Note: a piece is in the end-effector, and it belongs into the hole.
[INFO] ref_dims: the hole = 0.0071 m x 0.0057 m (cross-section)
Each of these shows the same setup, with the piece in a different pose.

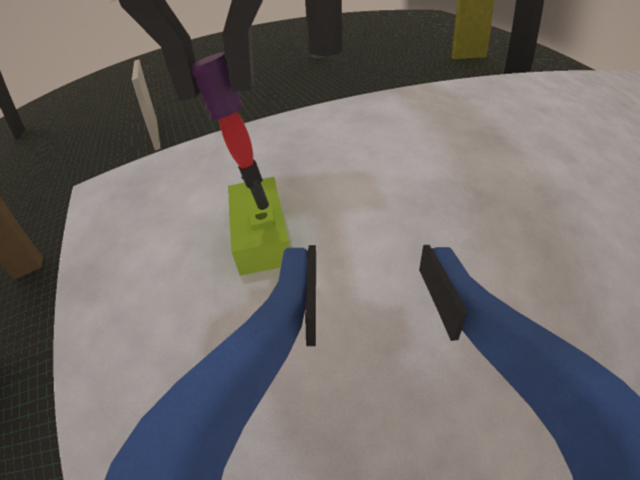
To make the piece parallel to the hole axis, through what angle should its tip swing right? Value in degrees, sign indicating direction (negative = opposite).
-8
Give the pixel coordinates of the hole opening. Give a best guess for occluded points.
(261, 215)
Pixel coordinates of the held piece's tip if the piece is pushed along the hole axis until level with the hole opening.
(266, 219)

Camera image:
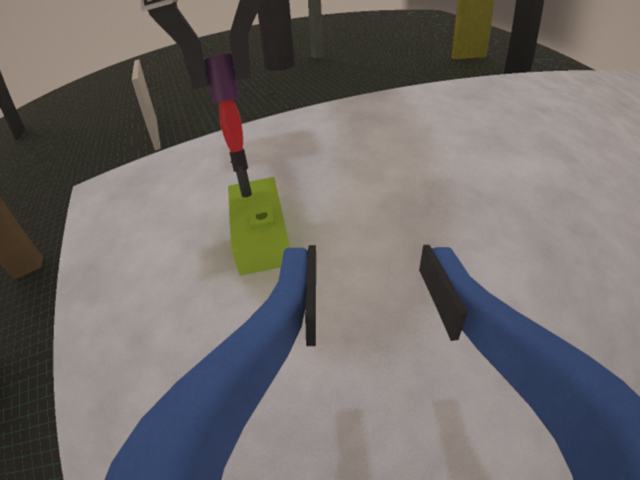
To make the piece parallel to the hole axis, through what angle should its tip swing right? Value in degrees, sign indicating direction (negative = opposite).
0
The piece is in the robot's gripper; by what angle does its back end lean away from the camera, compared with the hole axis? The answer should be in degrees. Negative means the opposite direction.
+18
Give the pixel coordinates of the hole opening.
(261, 215)
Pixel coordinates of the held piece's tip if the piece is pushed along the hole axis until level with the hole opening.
(247, 197)

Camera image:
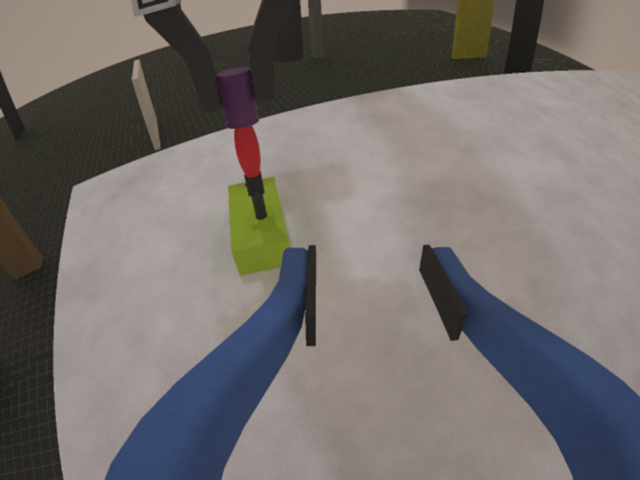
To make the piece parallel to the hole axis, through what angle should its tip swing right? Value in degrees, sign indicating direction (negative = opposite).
0
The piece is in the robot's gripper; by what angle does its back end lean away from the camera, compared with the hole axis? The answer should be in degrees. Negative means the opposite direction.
0
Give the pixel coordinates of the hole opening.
(261, 215)
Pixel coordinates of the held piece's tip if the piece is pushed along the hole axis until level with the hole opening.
(261, 215)

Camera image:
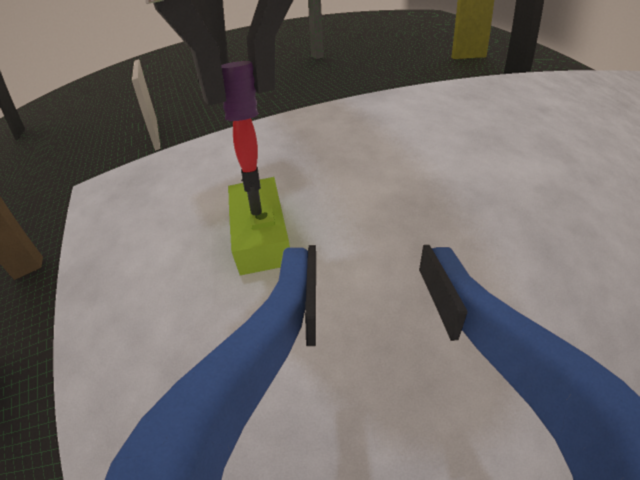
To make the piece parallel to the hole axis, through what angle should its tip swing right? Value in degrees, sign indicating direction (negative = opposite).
+3
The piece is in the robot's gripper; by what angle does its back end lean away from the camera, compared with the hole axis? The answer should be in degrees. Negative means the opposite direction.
+3
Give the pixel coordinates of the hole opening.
(261, 215)
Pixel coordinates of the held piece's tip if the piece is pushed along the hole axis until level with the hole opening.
(257, 214)

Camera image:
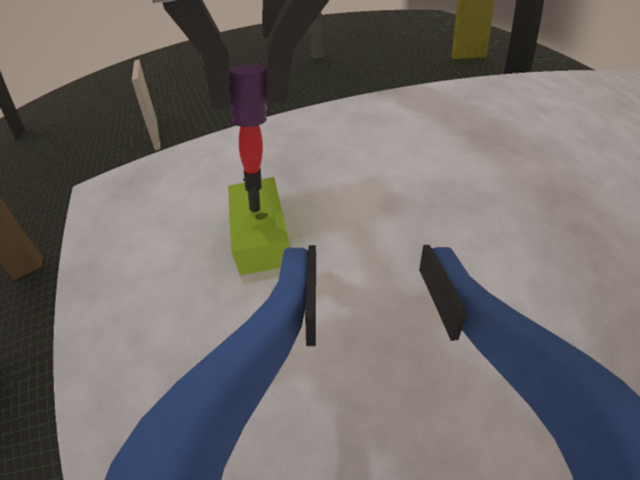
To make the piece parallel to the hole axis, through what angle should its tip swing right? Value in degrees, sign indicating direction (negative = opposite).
+6
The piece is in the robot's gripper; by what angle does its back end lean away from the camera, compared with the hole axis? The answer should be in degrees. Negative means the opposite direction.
-7
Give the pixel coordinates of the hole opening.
(261, 215)
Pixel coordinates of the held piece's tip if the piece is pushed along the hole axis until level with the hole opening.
(255, 211)

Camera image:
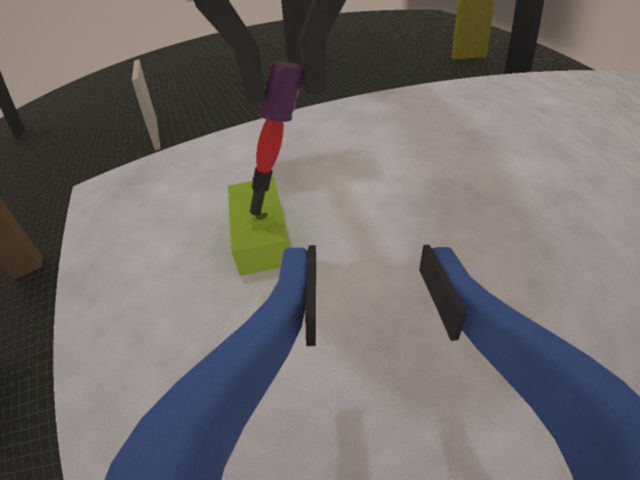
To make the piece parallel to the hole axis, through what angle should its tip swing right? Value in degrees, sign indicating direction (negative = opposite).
+19
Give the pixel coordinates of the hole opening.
(261, 215)
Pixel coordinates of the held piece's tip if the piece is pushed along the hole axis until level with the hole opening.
(256, 216)

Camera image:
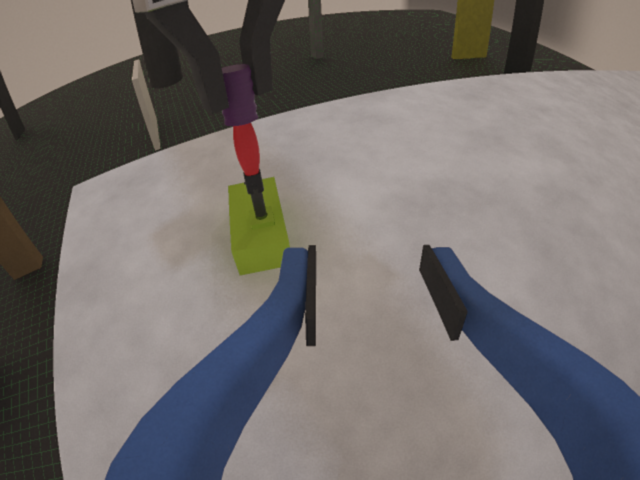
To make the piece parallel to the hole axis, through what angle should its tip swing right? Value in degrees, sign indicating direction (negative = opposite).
0
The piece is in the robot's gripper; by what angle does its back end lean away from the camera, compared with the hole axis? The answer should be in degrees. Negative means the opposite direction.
0
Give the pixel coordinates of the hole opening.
(261, 215)
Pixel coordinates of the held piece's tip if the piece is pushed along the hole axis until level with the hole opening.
(261, 215)

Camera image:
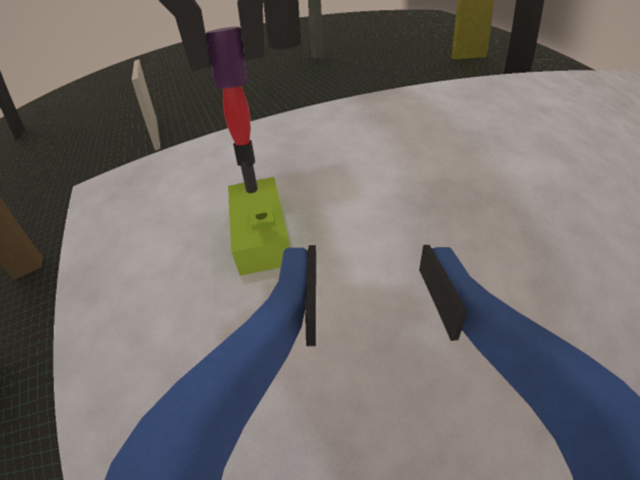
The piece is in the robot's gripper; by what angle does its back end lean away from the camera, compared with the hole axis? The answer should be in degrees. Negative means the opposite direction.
+3
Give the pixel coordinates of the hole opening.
(261, 215)
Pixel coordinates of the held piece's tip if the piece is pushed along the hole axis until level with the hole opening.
(258, 216)
